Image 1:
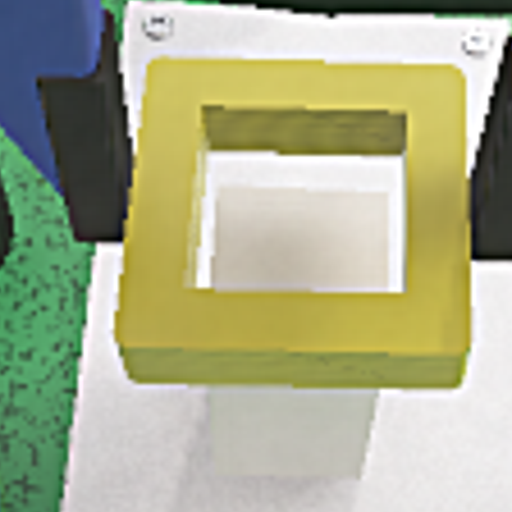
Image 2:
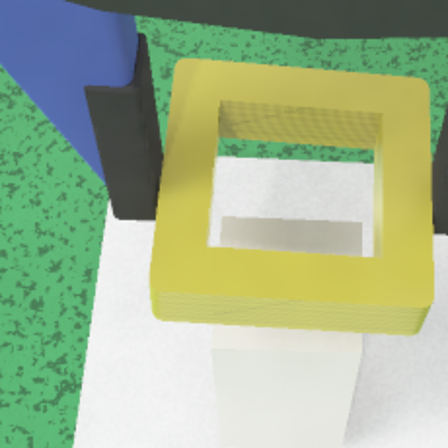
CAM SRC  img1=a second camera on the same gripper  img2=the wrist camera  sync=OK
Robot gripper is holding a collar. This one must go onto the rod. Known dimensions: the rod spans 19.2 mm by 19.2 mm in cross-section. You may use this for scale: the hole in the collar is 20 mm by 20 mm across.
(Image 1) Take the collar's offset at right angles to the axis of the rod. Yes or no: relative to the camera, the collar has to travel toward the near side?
No
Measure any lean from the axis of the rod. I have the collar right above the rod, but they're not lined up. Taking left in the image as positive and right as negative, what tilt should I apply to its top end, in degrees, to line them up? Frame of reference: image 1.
-3°
